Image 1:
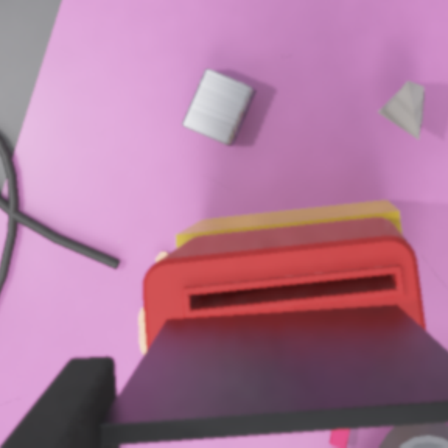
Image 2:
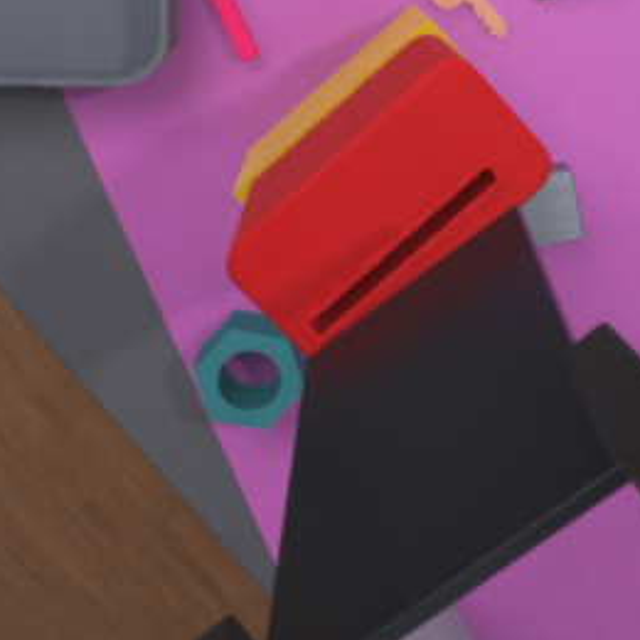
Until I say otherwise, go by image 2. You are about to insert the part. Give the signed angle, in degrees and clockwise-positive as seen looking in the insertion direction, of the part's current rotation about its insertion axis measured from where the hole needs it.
+3°
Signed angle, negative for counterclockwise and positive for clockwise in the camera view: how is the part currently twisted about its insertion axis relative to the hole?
3°
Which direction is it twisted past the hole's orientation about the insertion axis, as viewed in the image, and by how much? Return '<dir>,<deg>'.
clockwise,3
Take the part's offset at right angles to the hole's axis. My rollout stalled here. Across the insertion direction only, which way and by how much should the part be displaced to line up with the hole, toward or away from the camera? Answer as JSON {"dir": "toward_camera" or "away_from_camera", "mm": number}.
{"dir": "away_from_camera", "mm": 1.8}
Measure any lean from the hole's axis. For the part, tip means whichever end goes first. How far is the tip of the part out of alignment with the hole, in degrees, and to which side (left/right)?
4 degrees, right
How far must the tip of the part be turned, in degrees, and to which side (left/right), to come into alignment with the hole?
4 degrees, left
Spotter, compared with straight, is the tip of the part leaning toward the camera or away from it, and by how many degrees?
Toward the camera, 4°
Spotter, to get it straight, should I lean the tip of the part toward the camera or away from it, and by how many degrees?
Away from the camera, 4°
